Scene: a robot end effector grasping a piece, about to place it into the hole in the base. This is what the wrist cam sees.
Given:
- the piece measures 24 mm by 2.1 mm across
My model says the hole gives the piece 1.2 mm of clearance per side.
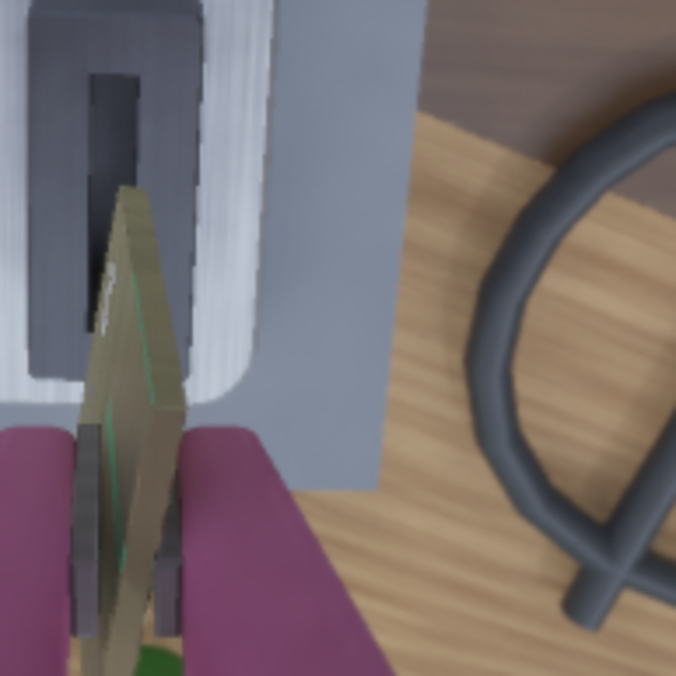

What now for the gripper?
Swing the piece's rear end 3° to the left and 3° away from the viewer, pivoting on its leading end. Twist it 8° anticlockwise, as seen from its rear end. Then slide it straight in.
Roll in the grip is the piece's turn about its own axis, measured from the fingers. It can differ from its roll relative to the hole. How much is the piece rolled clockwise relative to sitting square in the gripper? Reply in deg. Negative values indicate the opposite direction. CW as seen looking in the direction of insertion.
+9
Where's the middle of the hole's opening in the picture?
(112, 208)
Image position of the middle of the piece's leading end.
(107, 326)
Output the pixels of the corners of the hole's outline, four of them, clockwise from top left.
(89, 73), (139, 74), (132, 333), (86, 332)
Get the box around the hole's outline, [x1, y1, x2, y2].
[86, 73, 139, 333]
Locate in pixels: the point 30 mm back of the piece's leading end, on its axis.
(132, 566)
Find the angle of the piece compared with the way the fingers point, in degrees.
4°
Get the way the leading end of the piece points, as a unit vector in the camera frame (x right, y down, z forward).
[-0.06, -0.31, 0.95]
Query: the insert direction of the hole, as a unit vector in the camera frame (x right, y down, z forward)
[0.00, -0.36, 0.93]
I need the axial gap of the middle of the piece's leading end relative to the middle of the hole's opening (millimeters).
20.3 mm
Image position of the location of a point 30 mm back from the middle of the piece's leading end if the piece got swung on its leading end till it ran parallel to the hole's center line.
(101, 588)
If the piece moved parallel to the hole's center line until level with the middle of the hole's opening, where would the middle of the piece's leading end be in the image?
(110, 210)
